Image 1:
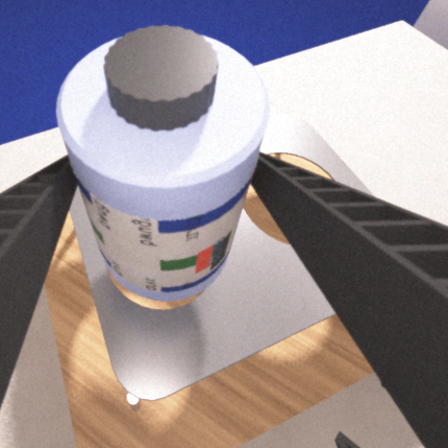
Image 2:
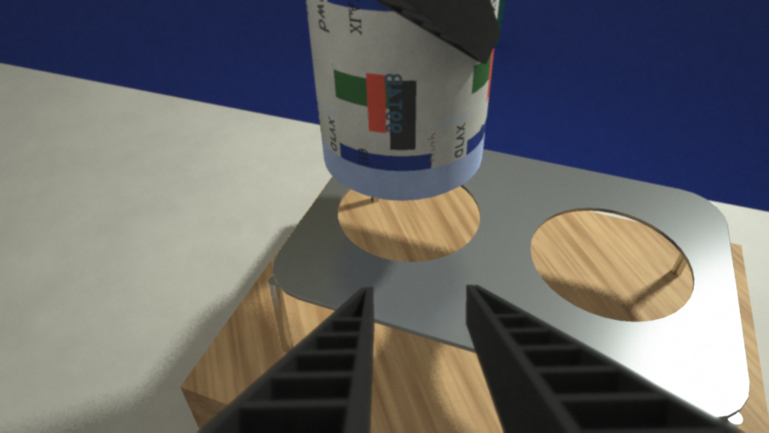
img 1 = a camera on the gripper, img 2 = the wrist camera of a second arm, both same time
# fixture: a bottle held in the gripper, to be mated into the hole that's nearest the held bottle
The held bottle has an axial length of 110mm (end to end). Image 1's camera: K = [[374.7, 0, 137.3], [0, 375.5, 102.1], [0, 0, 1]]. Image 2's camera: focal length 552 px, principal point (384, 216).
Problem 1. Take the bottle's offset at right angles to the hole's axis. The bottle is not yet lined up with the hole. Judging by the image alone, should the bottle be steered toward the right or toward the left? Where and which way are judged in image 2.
Toward the right
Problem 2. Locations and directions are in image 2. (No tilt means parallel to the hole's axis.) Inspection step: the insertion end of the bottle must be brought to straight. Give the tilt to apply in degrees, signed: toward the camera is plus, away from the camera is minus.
-2°
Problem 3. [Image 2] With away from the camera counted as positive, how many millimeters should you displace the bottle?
5.3 mm
